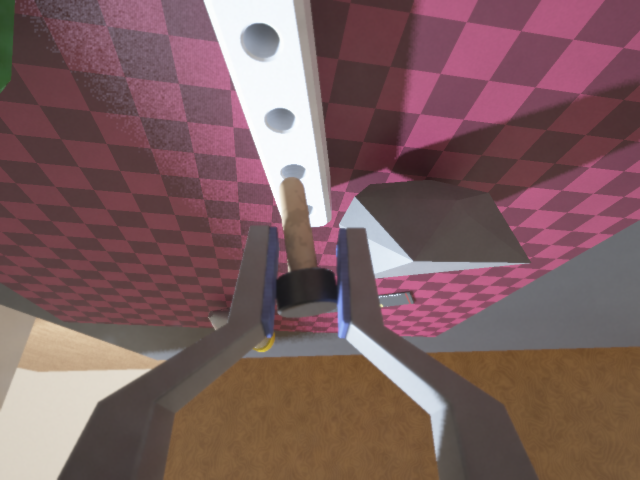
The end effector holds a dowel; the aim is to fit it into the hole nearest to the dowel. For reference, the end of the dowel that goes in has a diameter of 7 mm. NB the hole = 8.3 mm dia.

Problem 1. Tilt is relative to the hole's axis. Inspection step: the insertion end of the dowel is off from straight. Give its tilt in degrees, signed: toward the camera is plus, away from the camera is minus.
4°

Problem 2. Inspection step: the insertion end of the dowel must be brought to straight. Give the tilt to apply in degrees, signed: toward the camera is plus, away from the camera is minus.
-4°

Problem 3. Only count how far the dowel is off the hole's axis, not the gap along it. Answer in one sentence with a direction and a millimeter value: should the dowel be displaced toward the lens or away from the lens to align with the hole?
It should be displaced 4 mm toward the lens.

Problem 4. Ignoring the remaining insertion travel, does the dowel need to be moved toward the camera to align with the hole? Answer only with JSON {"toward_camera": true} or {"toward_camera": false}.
{"toward_camera": true}

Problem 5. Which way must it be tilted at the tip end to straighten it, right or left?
right

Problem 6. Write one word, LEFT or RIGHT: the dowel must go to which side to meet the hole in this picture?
LEFT
